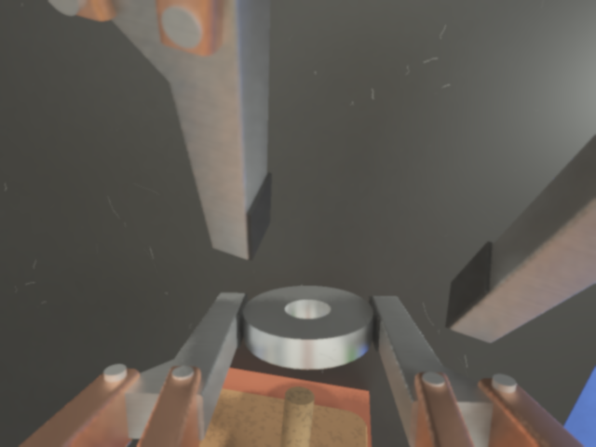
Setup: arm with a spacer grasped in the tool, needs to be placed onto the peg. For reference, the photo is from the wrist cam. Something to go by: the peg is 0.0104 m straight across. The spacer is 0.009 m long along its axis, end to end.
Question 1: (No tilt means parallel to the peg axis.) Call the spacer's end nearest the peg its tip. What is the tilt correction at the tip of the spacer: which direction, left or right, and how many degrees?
Left, 5.5°
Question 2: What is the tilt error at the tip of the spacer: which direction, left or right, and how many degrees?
Right, 5.5°
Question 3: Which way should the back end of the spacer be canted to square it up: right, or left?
It should be canted right.
